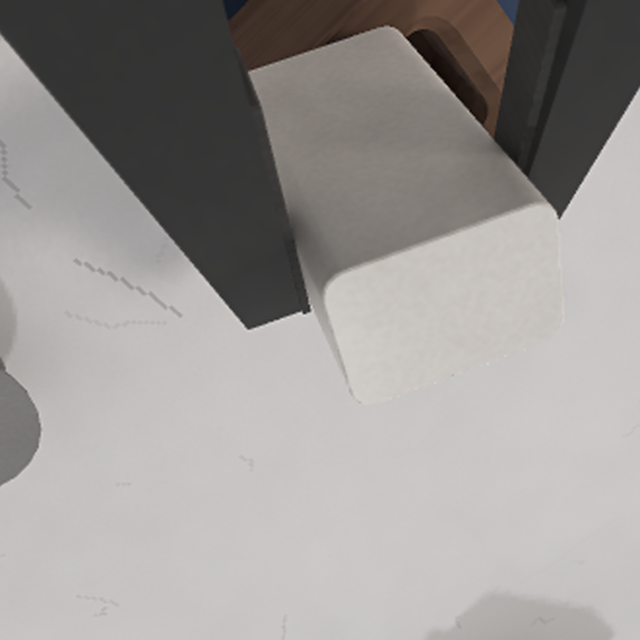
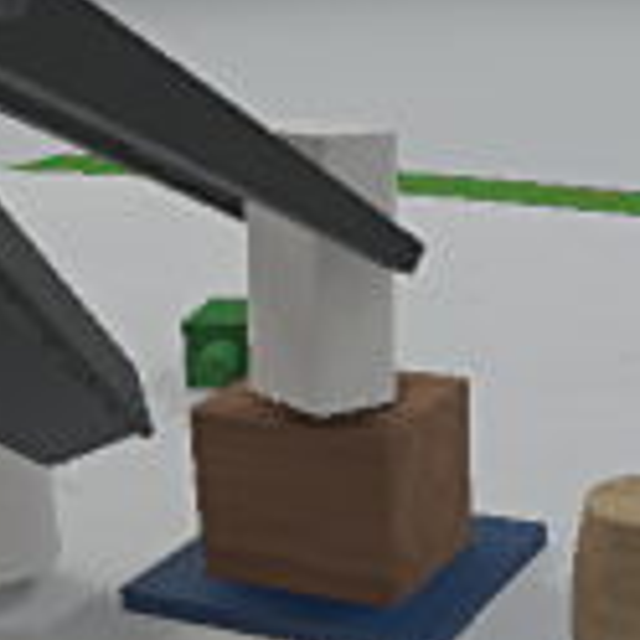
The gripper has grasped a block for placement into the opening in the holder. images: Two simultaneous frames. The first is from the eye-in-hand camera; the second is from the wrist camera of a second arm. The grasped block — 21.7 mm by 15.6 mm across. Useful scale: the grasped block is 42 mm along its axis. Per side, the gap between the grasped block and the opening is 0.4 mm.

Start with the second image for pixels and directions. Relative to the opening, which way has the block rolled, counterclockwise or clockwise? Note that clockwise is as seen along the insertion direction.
Clockwise
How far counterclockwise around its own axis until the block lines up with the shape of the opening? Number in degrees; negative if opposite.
+26
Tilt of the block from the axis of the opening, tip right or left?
Left
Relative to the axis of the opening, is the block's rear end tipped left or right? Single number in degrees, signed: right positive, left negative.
+2
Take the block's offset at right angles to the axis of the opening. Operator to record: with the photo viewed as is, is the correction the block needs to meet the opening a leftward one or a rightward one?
Rightward
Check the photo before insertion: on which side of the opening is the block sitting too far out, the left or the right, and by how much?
The left, 1.3 mm
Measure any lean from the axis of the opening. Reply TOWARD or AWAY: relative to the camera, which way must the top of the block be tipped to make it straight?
TOWARD
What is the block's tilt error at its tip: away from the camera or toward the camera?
The tip is off by 2° toward the camera.
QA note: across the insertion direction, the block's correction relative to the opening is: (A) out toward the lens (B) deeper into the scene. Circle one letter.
B
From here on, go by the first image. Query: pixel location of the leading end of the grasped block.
(328, 113)
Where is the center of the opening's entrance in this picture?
(401, 136)
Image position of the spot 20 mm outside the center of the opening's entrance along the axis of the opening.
(453, 204)
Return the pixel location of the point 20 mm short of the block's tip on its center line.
(377, 192)
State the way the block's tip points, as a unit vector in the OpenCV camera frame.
[-0.31, -0.68, 0.67]
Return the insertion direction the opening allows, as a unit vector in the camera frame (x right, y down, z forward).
[-0.30, -0.65, 0.70]
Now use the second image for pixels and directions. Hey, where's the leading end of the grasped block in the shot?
(322, 393)
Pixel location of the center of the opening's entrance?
(330, 392)
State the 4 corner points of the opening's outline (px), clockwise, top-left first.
(246, 400), (296, 372), (412, 385), (367, 414)
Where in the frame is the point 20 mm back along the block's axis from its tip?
(320, 269)
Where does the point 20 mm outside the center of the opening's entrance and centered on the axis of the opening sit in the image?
(324, 275)
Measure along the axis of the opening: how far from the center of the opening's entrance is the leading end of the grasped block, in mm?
3.7 mm
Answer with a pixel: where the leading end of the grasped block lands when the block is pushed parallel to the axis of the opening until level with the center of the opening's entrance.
(323, 415)
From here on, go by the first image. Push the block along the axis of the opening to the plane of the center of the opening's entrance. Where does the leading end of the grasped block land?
(321, 102)
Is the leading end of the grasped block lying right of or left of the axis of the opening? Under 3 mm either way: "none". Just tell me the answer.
Left
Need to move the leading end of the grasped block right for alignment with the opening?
Yes
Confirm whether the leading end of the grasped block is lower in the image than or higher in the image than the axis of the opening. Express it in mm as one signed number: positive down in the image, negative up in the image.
-5.6
